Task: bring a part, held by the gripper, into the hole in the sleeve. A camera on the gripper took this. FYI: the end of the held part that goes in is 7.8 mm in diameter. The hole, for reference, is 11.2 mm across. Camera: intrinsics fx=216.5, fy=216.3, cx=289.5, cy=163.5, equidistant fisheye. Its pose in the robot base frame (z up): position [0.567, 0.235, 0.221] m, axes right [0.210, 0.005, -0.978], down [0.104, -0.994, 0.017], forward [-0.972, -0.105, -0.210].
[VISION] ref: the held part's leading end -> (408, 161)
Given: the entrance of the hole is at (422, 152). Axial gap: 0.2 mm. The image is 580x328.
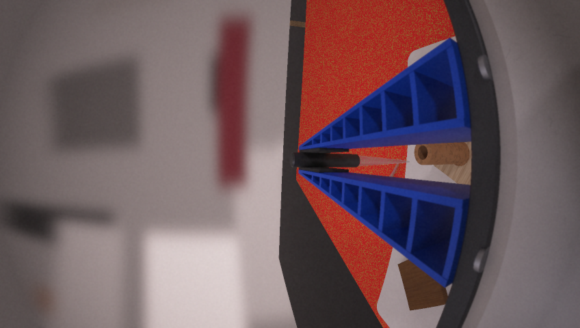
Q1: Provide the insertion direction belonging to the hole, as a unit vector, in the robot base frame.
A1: [0.00, 0.00, -1.00]
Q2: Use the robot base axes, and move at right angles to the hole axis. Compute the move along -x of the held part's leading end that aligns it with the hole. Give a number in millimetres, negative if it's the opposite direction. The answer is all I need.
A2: -15.7
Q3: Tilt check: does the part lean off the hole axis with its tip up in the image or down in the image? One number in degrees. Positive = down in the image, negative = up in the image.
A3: 2
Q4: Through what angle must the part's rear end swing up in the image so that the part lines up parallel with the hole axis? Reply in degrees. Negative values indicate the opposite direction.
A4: -2
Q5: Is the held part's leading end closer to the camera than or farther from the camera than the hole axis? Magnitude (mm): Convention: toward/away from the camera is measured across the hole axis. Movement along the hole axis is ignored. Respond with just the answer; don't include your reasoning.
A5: Farther, 16.4 mm
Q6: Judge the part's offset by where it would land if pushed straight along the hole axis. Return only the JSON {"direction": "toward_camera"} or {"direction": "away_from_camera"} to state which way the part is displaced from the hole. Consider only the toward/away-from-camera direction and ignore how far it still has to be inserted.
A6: {"direction": "away_from_camera"}
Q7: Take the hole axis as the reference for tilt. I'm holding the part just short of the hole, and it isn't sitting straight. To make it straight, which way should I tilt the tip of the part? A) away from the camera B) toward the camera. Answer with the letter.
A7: B
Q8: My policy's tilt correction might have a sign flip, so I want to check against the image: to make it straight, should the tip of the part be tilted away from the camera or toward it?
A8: The tip should be tilted toward the camera.
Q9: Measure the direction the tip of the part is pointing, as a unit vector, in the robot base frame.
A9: [-0.05, -0.03, -1.00]
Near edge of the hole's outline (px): (427, 152)
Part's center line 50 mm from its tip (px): (361, 160)
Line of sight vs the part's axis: 44°
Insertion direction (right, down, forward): [0.98, -0.02, 0.21]
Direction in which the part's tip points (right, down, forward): [0.97, 0.01, 0.26]
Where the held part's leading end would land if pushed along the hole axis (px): (409, 161)
